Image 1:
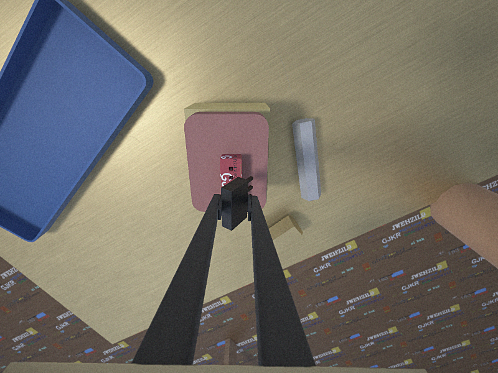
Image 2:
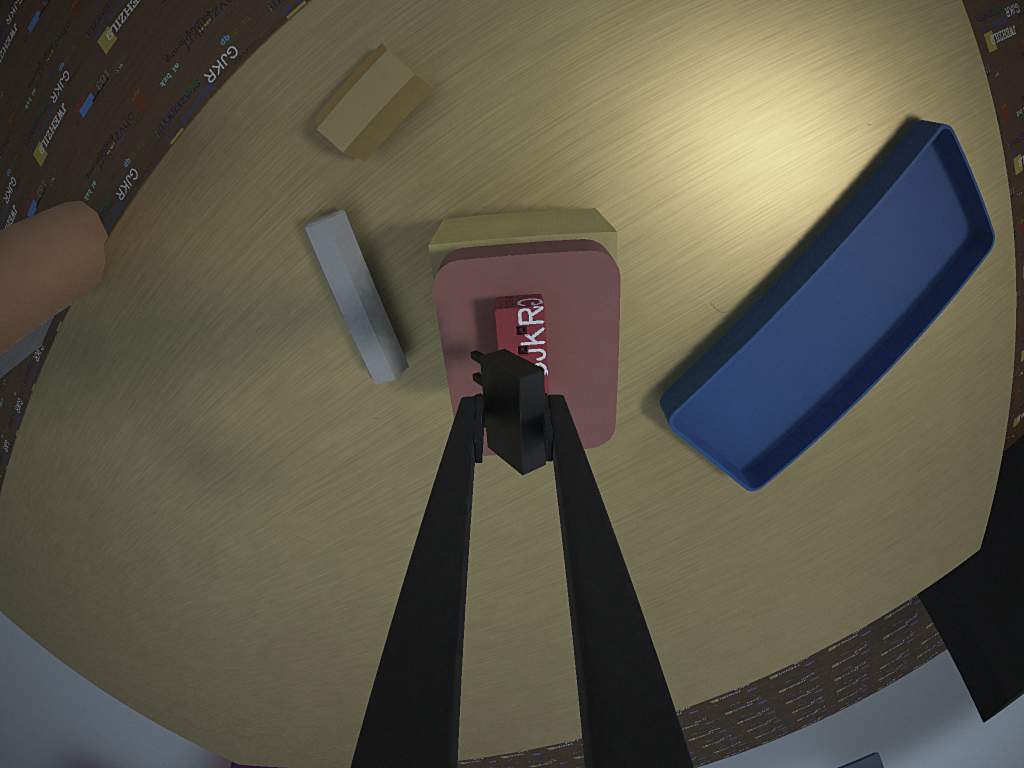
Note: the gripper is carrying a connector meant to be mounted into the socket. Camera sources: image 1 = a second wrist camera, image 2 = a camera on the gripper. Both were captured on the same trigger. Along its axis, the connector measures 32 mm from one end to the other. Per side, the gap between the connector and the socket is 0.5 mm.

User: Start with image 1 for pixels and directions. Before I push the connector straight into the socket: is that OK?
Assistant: Not yet. Tilt the connector's tail end 34.2 deg to the right and 4.9 deg toward the viewer, pivoting on its leading end. Turn it 3.2 deg anticlockwise, as seen from its tail end. Shift the connector 16.5 mm to the left. Then push it straight in.
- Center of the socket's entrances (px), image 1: [231, 182]
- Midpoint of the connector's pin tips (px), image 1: [251, 191]
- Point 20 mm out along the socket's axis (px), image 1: [230, 192]
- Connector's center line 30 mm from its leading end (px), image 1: [228, 208]
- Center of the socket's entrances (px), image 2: [523, 360]
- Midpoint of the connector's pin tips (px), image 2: [476, 386]
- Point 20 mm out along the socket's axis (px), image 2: [525, 388]
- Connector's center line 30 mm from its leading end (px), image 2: [528, 421]
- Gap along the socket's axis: 17.3 mm
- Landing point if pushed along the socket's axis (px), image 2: [479, 362]
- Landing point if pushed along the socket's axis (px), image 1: [250, 182]
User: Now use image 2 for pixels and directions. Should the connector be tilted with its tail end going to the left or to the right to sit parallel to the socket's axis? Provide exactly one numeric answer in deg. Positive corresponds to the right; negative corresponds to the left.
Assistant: -33.8
